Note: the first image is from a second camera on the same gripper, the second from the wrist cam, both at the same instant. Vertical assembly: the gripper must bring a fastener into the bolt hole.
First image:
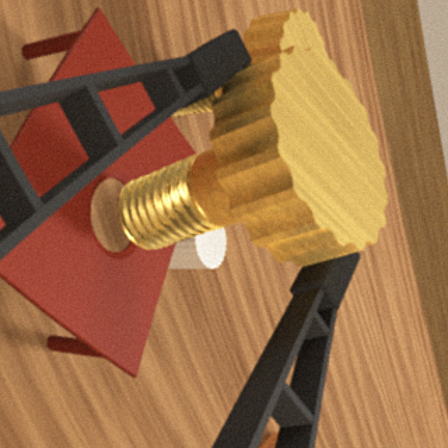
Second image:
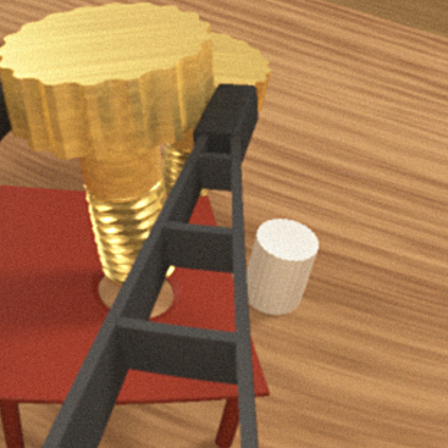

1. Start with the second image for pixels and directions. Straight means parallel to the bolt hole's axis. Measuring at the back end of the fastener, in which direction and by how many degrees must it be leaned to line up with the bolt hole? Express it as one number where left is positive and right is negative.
-13.6°
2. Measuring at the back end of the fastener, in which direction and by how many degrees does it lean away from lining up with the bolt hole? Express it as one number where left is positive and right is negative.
+13.6°
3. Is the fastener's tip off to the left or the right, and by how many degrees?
The right, 13.6°
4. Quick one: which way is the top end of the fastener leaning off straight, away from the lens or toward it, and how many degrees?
Away from the lens, 2.8°
